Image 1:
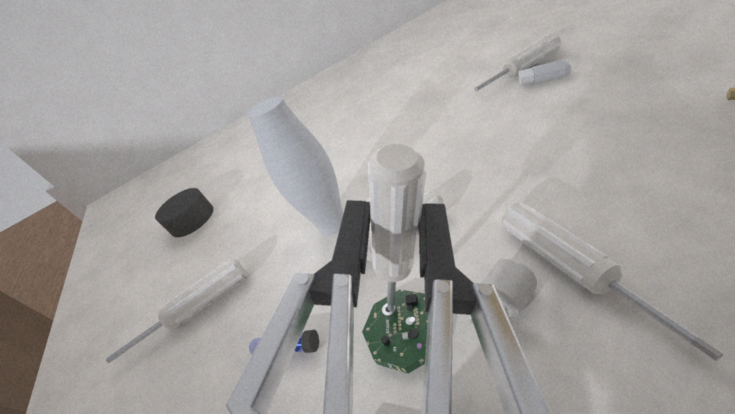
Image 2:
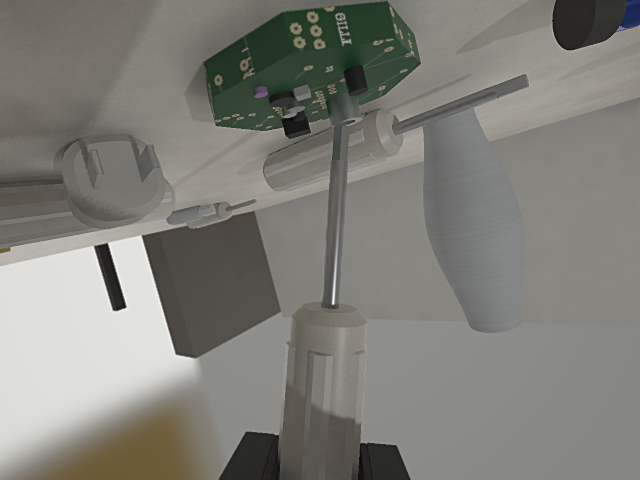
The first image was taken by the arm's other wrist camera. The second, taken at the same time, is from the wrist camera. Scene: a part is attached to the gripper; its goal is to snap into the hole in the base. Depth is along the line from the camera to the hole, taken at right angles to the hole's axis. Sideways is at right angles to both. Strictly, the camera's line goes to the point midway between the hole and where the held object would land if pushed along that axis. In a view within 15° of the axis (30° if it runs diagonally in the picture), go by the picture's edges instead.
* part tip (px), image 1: (390, 308)
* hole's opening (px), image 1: (388, 308)
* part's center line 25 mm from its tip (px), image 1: (391, 290)
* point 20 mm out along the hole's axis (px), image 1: (379, 292)
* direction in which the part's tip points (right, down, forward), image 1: [0.03, 0.66, 0.75]
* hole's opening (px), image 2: (347, 123)
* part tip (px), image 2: (341, 127)
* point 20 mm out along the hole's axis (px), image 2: (363, 190)
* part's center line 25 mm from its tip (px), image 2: (336, 213)
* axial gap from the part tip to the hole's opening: 0.8 mm
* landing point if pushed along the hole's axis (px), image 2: (341, 124)
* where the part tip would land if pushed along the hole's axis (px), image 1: (391, 308)

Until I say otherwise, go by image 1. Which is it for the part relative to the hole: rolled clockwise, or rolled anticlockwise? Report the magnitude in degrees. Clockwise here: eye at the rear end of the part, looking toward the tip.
Can't tell exactly from this view: somewhere between 22 degrees clockwise and 9 degrees anticlockwise. I'd look again from closer, or from another side.

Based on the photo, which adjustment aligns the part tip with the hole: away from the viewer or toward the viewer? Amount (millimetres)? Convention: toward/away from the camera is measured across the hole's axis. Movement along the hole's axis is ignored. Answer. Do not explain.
0.9 mm away

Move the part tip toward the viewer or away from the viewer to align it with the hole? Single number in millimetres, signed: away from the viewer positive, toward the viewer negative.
0.9

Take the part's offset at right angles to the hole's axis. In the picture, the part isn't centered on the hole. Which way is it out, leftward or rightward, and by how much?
Rightward, 1.5 mm

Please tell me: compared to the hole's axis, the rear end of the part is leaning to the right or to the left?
right

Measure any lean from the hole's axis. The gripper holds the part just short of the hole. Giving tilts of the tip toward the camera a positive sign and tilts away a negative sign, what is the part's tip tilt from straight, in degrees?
-14°

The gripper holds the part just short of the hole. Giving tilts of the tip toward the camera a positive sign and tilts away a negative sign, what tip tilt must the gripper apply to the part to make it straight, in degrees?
+14°

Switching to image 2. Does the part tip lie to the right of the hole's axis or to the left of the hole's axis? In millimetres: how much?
1.8 mm left

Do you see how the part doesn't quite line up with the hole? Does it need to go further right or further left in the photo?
It needs to go further right.
